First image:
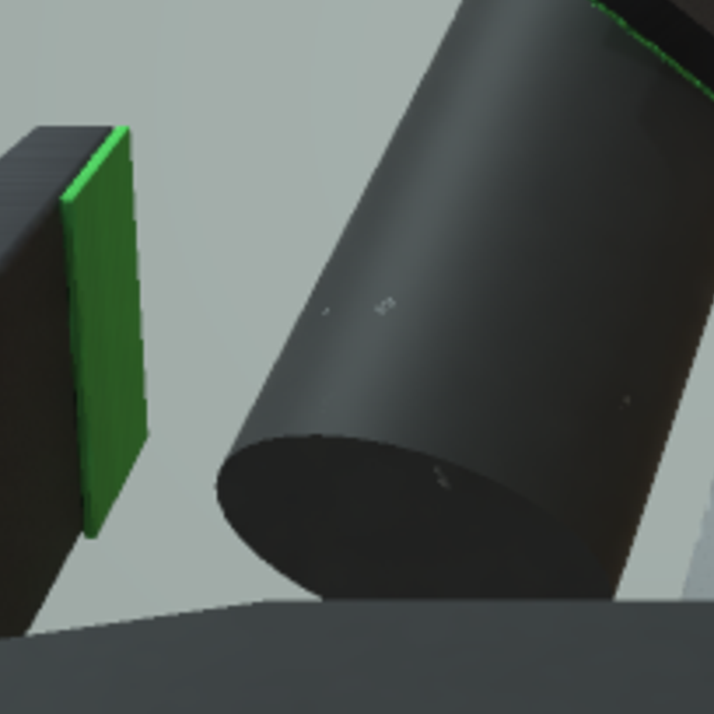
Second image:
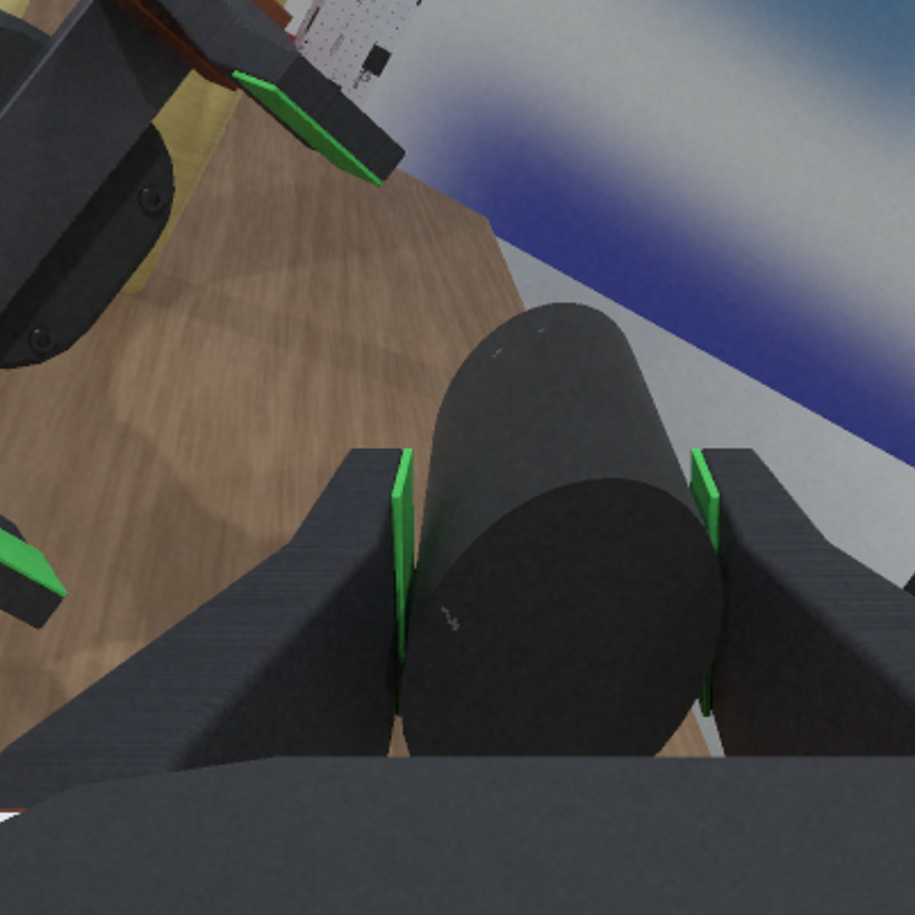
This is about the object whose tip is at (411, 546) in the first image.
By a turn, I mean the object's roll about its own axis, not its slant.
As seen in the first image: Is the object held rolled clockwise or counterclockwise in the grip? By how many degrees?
Counterclockwise, 31°

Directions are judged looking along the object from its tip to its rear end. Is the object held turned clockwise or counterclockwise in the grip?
Counterclockwise

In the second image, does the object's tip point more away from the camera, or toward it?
Away
